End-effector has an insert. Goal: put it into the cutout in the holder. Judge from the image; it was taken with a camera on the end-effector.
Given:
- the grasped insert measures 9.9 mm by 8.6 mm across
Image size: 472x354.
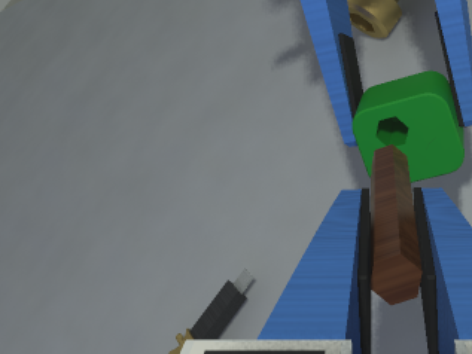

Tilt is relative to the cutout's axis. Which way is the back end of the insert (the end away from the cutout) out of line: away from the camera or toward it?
Toward it
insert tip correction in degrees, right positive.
5.3
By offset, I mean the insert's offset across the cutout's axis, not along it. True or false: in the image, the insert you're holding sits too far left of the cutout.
False
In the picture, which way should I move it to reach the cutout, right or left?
left
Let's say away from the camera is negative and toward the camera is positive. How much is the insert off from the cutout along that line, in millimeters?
+1.7 mm
